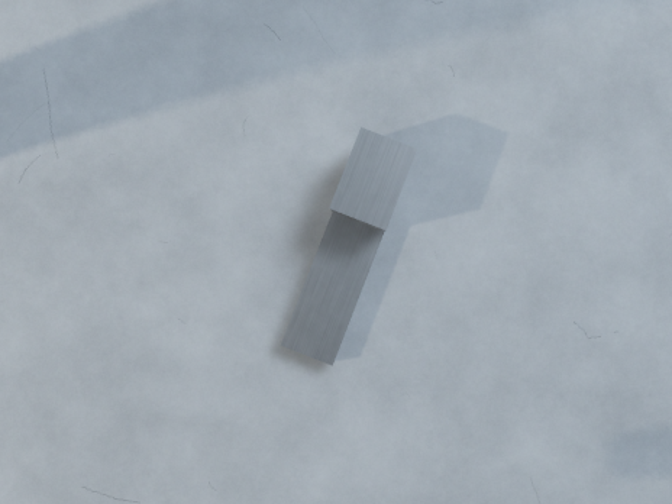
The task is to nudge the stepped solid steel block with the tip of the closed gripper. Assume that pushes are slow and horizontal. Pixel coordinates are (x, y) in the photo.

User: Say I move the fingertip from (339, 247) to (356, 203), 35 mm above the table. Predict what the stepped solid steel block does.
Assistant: It slides along with almost no turn.
